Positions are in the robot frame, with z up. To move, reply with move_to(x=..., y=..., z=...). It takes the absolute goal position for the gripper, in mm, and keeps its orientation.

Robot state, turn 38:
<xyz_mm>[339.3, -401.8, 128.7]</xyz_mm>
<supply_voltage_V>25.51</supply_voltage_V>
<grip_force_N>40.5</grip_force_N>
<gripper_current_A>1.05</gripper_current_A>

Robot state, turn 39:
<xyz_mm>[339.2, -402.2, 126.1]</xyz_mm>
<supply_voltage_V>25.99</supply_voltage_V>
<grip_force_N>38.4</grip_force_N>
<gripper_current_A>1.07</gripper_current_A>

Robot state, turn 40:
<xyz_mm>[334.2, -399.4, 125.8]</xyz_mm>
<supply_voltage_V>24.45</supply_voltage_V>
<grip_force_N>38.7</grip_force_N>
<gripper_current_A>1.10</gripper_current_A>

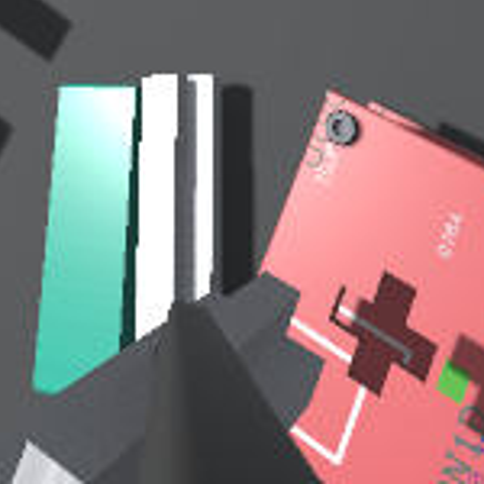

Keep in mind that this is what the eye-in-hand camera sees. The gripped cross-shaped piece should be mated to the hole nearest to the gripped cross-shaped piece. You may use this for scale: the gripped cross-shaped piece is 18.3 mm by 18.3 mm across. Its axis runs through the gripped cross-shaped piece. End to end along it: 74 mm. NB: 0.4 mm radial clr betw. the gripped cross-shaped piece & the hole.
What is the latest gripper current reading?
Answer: 1.10 A
